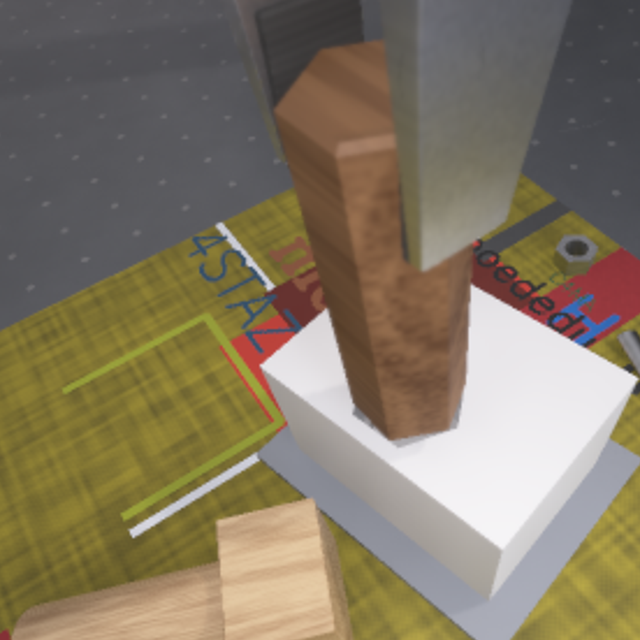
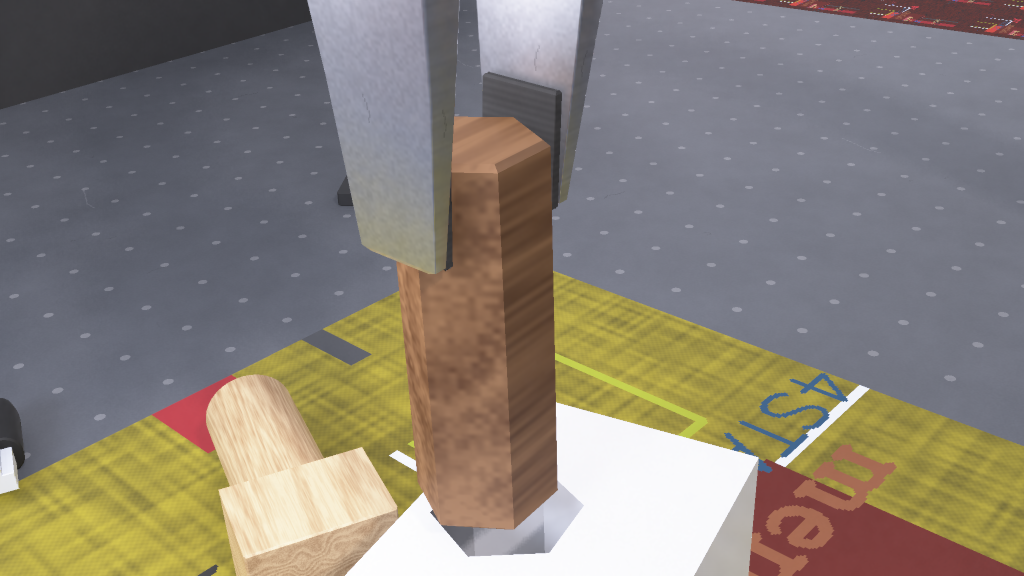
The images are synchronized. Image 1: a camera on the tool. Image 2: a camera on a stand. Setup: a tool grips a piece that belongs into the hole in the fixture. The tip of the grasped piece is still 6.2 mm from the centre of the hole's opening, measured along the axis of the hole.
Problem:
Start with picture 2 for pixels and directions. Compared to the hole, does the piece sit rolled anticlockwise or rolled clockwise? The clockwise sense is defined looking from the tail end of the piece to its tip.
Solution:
Clockwise
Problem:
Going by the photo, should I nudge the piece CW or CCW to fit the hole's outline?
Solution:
Nudge it 9.1° CCW.
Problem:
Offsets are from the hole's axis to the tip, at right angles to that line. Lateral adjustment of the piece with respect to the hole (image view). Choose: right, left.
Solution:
Right
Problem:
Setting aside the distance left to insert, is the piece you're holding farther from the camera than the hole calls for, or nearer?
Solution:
Nearer
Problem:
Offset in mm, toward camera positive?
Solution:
1 mm
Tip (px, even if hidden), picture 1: (410,395)
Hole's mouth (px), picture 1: (410,395)
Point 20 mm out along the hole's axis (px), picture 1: (405,350)
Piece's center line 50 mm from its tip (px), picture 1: (394,248)
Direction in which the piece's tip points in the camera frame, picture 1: [0.06, 0.49, 0.87]
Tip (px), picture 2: (487,490)
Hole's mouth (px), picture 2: (507,508)
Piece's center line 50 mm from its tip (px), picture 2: (475,285)
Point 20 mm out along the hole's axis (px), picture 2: (503,434)
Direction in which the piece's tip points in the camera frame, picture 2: [0.04, 0.88, 0.47]
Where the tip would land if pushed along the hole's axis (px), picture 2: (488,513)
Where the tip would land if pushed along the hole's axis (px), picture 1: (411,408)
